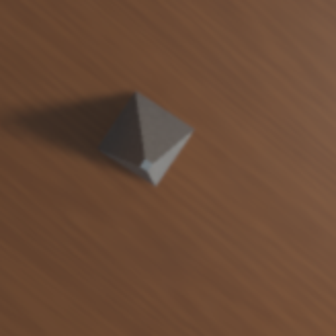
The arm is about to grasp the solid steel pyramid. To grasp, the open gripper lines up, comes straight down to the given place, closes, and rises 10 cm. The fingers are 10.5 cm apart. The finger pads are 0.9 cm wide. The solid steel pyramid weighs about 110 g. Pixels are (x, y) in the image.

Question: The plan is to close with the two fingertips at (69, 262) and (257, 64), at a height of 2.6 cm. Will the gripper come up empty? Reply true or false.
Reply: false
